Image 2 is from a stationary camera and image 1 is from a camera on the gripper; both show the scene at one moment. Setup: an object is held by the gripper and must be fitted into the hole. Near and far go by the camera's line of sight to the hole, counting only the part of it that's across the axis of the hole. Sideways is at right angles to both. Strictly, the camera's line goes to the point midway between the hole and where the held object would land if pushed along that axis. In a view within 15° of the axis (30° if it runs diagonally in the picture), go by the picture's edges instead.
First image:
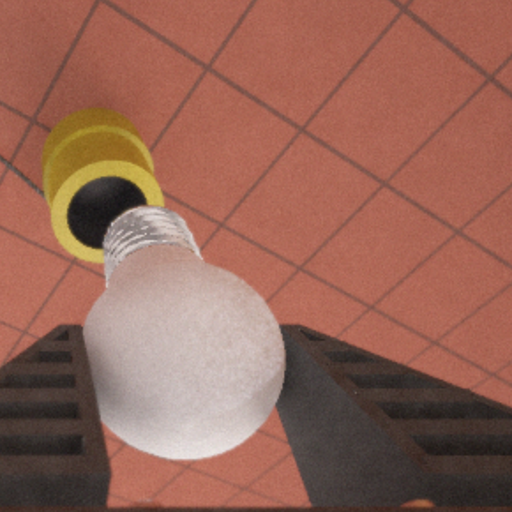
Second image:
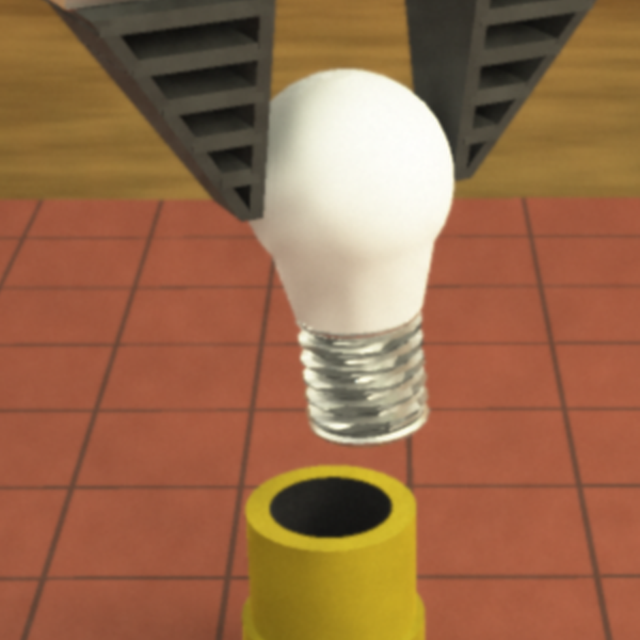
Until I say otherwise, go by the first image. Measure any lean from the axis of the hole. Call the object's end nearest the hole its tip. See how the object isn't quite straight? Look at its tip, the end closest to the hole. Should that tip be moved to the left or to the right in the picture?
Left
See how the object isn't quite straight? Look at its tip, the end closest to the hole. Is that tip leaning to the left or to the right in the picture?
Right
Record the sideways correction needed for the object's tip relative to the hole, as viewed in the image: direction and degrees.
Left, 2.4°
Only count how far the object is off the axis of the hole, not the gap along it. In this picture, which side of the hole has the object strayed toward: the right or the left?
It has strayed toward the right.
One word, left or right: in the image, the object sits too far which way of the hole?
right
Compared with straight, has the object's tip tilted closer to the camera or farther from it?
Farther from the camera.
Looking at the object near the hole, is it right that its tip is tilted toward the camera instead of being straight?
No
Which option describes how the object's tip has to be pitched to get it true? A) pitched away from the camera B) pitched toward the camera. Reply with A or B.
B
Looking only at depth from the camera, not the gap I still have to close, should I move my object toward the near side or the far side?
Toward the near side.
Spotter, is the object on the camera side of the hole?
No
